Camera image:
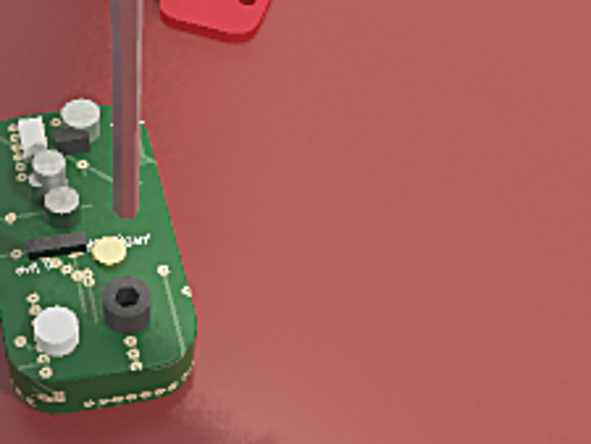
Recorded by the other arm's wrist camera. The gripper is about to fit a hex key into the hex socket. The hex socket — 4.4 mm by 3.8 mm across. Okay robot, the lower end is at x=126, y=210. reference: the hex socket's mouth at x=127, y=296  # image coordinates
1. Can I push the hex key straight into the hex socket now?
Yes. It's lined up and straight, so push it straight in.
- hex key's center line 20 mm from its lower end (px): x=126, y=119
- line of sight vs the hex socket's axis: 34°
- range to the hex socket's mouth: 18.2 cm
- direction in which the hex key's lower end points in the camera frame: [0.02, 0.54, 0.84]
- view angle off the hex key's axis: 38°
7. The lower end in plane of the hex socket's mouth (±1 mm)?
no
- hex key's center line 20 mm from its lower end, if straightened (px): x=125, y=119
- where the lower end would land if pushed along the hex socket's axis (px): x=126, y=296
